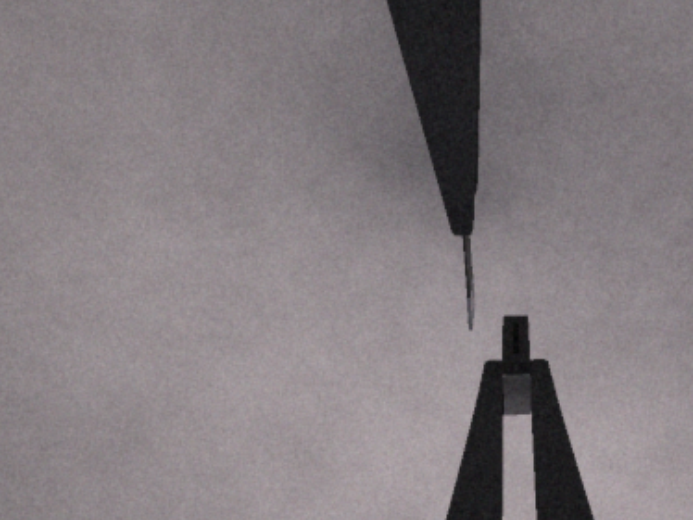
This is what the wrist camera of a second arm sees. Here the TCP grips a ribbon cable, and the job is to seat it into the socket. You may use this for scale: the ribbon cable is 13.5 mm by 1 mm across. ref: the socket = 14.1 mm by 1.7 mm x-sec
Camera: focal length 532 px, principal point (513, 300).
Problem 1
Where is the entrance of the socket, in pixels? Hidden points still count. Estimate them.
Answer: (515, 337)
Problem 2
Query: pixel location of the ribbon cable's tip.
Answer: (472, 317)
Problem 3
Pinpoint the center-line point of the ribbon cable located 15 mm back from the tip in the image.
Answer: (468, 268)
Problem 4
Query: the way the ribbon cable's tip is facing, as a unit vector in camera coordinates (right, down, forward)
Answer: [0.02, 0.87, 0.49]
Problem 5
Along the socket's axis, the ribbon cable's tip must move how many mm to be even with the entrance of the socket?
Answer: 10 mm
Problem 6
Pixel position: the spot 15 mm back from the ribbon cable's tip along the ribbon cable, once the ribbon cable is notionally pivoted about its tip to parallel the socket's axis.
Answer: (468, 272)
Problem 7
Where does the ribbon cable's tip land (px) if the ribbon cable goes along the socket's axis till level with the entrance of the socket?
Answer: (474, 345)
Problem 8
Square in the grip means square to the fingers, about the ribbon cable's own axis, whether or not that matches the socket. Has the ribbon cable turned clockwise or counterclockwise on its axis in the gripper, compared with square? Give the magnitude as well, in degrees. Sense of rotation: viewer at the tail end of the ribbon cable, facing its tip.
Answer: 0°
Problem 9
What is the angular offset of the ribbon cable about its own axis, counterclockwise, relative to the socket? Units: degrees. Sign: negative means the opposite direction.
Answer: 0
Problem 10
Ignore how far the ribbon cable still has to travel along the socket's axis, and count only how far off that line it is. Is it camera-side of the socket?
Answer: Yes.
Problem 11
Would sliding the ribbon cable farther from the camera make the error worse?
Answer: No
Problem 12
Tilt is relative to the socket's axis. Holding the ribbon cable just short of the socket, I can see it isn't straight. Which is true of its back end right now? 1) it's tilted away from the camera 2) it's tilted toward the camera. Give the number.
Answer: 1
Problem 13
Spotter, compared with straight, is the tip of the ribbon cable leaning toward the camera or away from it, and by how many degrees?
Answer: Toward the camera, 8°
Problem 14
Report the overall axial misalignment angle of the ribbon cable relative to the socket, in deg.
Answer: 8
